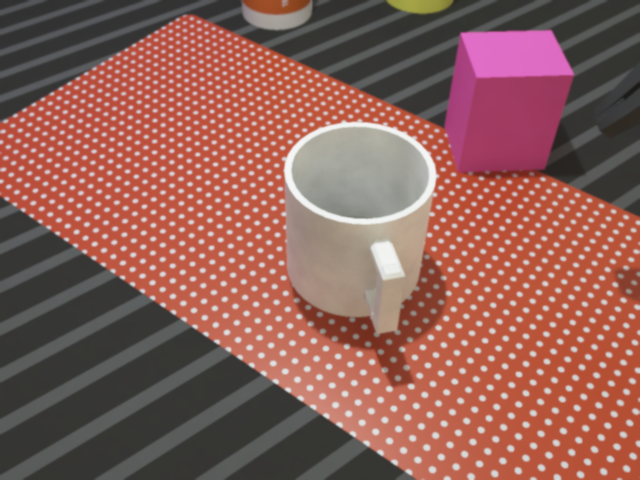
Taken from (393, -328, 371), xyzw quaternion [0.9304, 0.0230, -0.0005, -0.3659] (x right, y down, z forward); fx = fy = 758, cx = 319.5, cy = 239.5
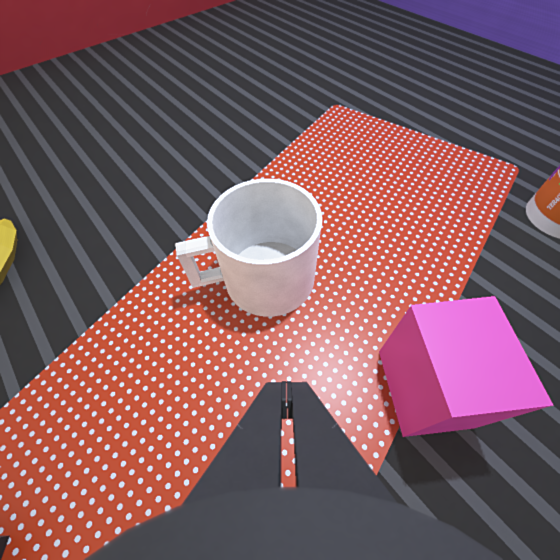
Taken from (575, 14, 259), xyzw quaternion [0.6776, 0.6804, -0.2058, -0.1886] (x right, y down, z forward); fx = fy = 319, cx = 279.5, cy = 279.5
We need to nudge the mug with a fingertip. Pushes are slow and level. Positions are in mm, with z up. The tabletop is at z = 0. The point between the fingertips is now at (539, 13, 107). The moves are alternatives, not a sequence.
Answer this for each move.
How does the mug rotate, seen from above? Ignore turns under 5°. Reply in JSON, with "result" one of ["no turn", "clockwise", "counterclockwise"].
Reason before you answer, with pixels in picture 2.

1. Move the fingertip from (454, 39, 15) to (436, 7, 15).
Center of mass: (261, 256)
Path: (317, 313) to (279, 295)
Looking along the push, its line passes 17 mm left of the center of mass.
Pushing on the left turns it clockwise.
Answer: {"result": "clockwise"}

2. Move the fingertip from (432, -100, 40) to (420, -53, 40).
Center of mass: (261, 256)
Path: (150, 276) to (208, 264)
Looking along the push, its line passes 1 mm right of the center of mass.
That leaves almost no lever to turn it.
Answer: {"result": "no turn"}

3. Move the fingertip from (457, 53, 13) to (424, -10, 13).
Center of mass: (261, 256)
Path: (333, 317) to (261, 285)
Looking along the push, its line passes 15 mm left of the center of mass.
Pushing on the left turns it clockwise.
Answer: {"result": "clockwise"}

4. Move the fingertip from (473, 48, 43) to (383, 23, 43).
Center of mass: (261, 256)
Path: (334, 320) to (297, 228)
Looking along the push, its line passes 37 mm right of the center of mass.
Pushing on the right turns it counterclockwise.
Answer: {"result": "counterclockwise"}
